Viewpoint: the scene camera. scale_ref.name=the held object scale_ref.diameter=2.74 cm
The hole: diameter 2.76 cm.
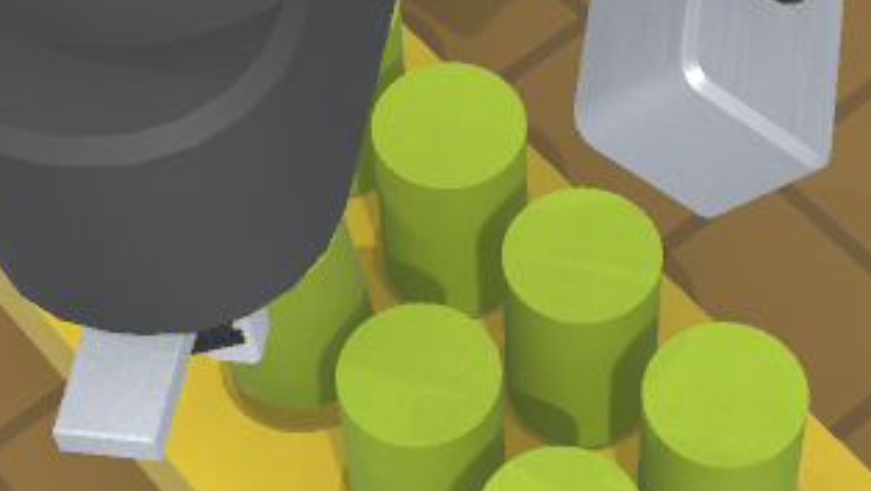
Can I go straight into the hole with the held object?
Not yet. Tilt the held object's upper end 4 degrees to the right and 11 degrees further from the camera, pivoting on its lower end. Then guide it straight in.

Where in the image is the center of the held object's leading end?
(302, 337)

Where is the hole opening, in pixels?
(305, 357)

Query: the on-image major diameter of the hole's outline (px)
151 px

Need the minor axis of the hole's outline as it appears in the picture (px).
128 px

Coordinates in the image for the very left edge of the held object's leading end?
(228, 351)

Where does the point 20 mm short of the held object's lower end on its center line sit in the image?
(287, 299)

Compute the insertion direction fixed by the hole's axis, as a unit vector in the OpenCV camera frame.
[0.00, 0.59, 0.81]

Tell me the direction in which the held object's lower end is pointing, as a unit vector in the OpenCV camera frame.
[0.04, 0.41, 0.91]

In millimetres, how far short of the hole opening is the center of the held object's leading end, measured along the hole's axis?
6.8 mm

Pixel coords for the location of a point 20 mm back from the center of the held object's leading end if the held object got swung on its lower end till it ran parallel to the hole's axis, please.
(293, 279)

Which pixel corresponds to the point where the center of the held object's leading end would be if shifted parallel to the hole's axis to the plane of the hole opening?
(305, 356)

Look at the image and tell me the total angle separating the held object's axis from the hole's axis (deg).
12 degrees
